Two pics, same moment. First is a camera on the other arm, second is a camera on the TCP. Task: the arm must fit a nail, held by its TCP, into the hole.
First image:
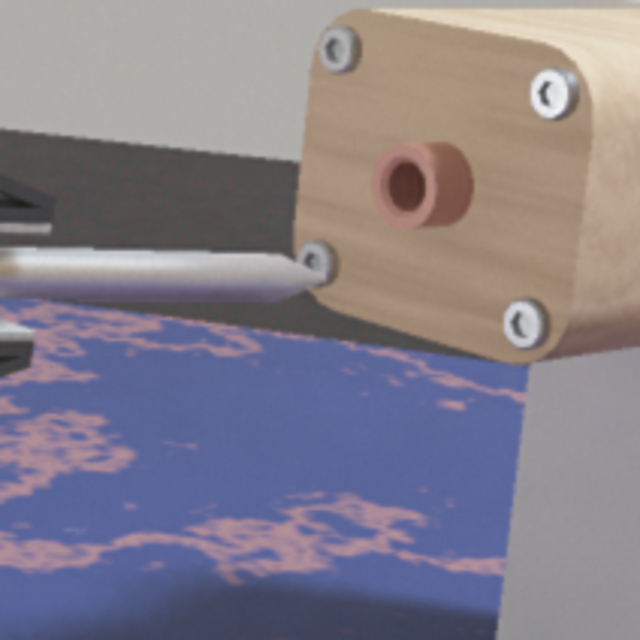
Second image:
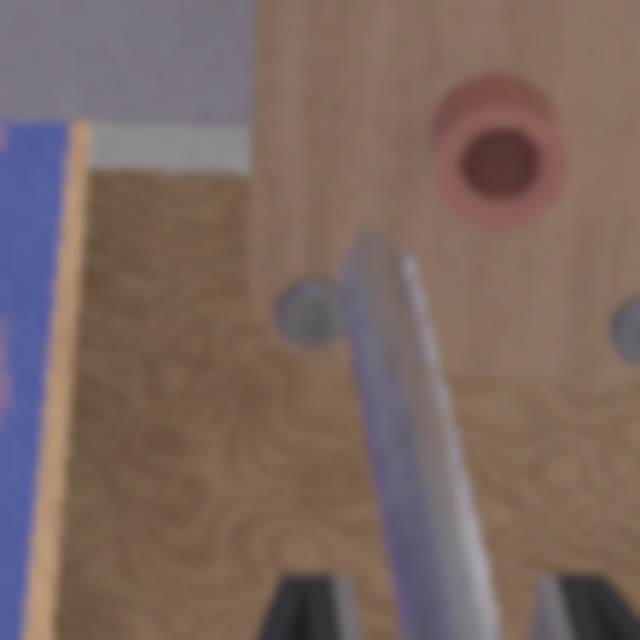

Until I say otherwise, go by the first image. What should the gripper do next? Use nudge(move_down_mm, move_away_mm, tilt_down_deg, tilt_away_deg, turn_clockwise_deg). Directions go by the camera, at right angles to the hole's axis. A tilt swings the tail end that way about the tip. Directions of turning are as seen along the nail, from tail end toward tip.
nudge(-9.9, -2.8, 5, 1, 0)
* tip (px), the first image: (324, 278)
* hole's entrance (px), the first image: (403, 186)
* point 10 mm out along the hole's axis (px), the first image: (345, 191)
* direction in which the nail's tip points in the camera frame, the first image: [0.72, 0.02, 0.70]
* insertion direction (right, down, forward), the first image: [0.72, -0.07, 0.69]
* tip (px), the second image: (365, 228)
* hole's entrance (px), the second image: (500, 168)
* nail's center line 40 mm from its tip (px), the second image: (429, 528)
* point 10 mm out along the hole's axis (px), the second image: (508, 224)
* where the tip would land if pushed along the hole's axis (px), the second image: (364, 161)
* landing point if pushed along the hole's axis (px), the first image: (393, 271)
